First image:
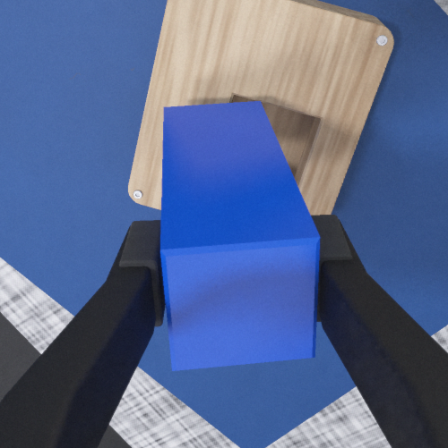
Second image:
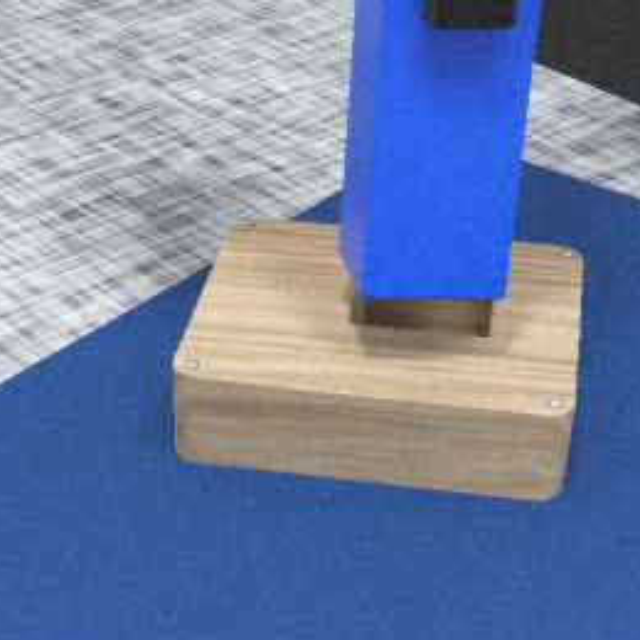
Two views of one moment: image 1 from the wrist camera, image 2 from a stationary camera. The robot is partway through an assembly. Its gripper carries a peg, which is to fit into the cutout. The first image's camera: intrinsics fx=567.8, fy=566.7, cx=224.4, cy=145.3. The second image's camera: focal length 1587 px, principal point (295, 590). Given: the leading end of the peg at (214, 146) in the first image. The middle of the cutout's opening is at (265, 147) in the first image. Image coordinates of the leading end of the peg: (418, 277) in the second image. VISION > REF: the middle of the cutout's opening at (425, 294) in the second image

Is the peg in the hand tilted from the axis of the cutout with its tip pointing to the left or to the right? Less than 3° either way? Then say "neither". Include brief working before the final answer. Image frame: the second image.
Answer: Tip at (418, 277)
50 mm back along its center line: (436, 89)
If it were straight, that would be at (432, 101)
The difference has a component of 2.9 px to the right
At about 3.92 px/mm, that's 2.9 / 3.92 = 0.7 mm
Its back end leans asin(0.7 / 50) = 1° that way, so its tip points to the left
Final answer: neither

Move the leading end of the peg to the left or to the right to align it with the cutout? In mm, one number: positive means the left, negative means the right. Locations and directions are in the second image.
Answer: -2.3

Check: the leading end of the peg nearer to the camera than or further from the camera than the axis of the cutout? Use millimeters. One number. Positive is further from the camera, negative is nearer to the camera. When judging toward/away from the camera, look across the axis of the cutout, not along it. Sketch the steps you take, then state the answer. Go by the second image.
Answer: The second image: tip at (418, 277), cutout at (425, 294)
The first image: tip at (214, 146), cutout at (265, 147)
Let g be the gap along the axis, d the offset away from the second image's camera, and s the offset to the right in the second image
s ≈ -2.3 mm
In the second image it looks 4.3 mm out along the axis: 0.87 g + 0.49 d = 4.3
In the first image it looks -21.0 mm across the axis (right is positive): 0.99 d - 0.12 s = -21.0
Solving: g = 17.0 mm, d = -21.5 mm
Final answer: -21.5

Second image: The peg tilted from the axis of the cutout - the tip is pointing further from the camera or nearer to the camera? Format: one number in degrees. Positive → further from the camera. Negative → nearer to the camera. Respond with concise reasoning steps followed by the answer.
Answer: Tip at (418, 277)
50 mm back along its center line: (436, 89)
If it were straight, that would be at (432, 101)
The difference has a component of 15.5 px further from the camera
At about 1.58 px/mm, that's 15.5 / 1.58 = 9.8 mm
Its back end leans asin(9.8 / 50) = 11° that way, so its tip points nearer to the camera
Final answer: -11

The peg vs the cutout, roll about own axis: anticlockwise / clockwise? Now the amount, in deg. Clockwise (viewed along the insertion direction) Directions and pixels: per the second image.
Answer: anticlockwise, 16°
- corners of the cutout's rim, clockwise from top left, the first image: (233, 95), (321, 119), (294, 197), (211, 174)
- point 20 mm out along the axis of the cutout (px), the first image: (263, 165)
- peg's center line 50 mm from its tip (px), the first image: (225, 207)
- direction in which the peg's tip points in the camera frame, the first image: [-0.09, -0.41, 0.91]
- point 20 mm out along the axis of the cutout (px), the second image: (430, 231)
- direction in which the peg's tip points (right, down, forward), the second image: [-0.05, 0.87, 0.48]
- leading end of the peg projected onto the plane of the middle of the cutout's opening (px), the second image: (414, 331)
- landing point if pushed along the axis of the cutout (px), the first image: (218, 132)
